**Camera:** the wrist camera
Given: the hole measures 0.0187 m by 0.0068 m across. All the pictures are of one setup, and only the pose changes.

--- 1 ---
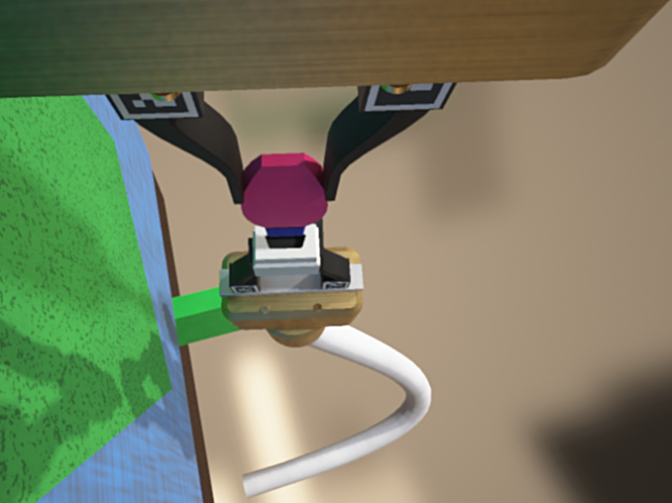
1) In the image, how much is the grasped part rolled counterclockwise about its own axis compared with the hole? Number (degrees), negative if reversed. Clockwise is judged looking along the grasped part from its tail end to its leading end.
0
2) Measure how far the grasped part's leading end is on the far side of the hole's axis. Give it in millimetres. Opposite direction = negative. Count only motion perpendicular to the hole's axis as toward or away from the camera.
0
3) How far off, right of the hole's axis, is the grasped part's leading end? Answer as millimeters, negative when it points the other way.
0
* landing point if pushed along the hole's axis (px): [285, 241]
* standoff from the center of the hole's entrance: 15 mm

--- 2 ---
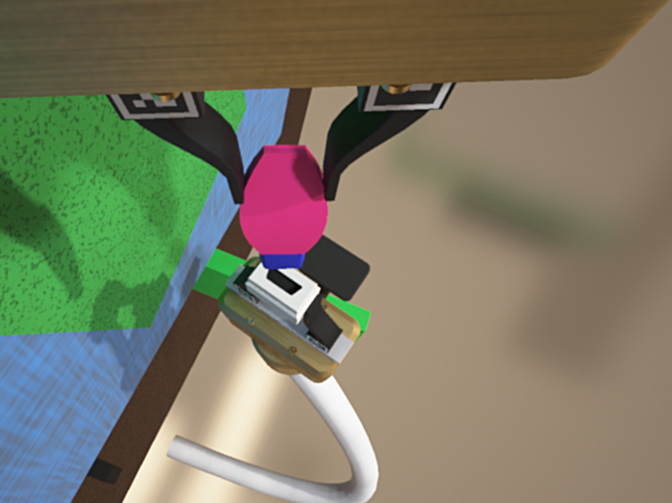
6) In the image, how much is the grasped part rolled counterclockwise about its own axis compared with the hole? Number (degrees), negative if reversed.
37
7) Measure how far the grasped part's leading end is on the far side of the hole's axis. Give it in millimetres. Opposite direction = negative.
0
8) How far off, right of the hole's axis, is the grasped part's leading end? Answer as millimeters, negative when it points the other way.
0
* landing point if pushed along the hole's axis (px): [282, 281]
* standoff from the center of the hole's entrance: 27 mm

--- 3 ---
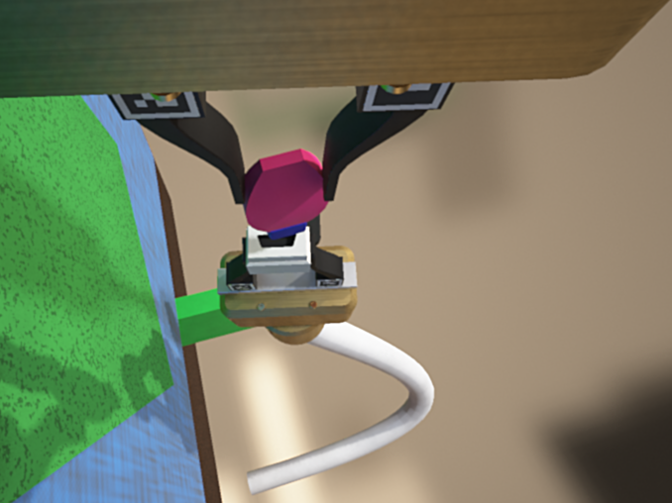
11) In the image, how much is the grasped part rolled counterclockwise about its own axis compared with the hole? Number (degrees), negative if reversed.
13
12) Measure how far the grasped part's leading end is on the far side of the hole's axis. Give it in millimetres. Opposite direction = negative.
-3
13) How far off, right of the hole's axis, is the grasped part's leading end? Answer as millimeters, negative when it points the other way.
5
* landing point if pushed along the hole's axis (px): [288, 246]
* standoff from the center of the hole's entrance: 22 mm

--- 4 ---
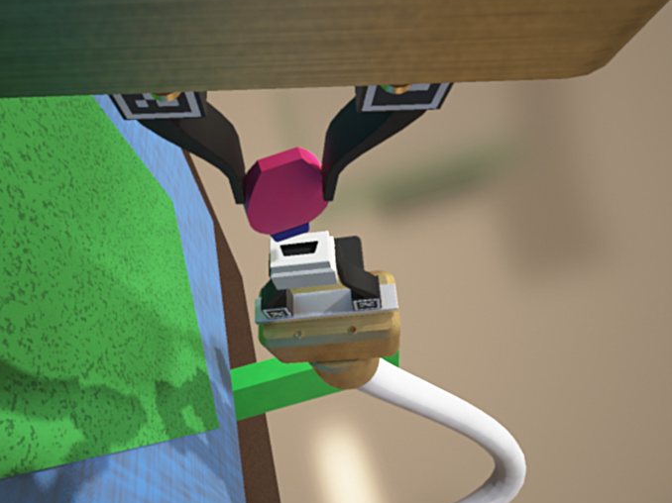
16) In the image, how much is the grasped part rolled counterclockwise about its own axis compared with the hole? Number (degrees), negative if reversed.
16
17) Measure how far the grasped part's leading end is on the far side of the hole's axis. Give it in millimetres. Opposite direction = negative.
-4
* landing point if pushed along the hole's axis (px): [299, 256]
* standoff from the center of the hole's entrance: 23 mm

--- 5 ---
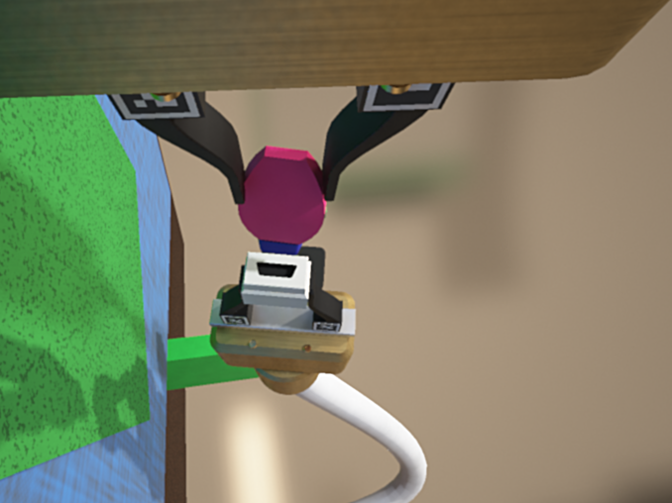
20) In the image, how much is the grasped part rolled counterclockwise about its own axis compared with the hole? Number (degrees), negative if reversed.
-2
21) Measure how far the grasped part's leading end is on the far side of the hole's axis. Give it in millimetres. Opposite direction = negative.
1
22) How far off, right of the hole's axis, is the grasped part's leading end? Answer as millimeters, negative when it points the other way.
2
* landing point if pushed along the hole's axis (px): [279, 267]
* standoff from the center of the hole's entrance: 19 mm

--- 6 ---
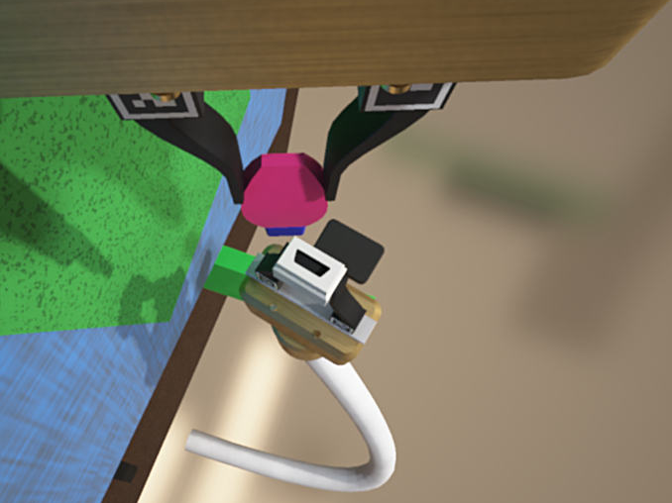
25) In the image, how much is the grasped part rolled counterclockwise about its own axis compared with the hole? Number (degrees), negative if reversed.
34
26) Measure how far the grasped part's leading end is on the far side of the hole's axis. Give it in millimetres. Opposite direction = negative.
7
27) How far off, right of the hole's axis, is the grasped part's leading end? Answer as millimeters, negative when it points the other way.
-12
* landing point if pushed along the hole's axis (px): [285, 249]
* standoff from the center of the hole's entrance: 26 mm

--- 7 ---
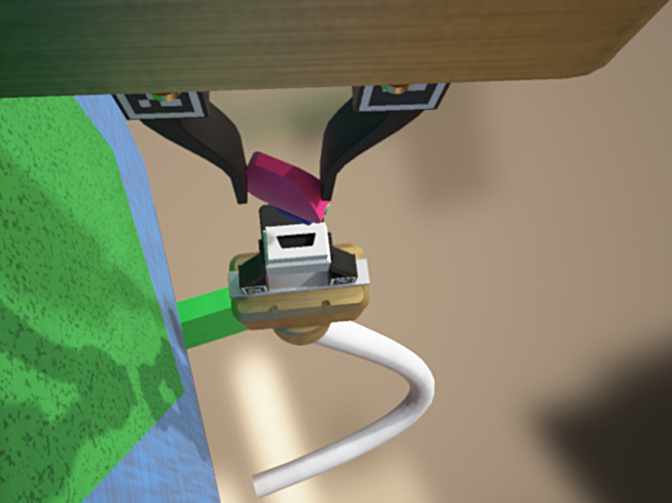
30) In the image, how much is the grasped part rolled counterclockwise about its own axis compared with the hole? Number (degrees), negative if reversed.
-31
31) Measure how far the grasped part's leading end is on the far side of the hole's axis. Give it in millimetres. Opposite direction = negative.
4
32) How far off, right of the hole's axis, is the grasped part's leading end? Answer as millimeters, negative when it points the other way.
-1
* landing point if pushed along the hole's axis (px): [295, 231]
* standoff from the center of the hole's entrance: 21 mm

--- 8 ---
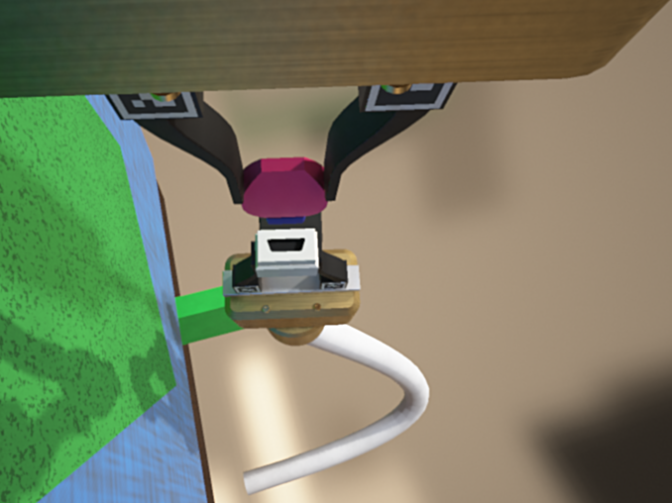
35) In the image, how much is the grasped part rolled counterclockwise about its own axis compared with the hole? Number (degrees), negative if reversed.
0
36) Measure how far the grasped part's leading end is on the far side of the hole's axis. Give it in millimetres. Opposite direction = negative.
3
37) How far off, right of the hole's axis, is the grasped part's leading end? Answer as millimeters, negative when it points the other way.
0
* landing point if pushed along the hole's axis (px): [286, 239]
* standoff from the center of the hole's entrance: 27 mm
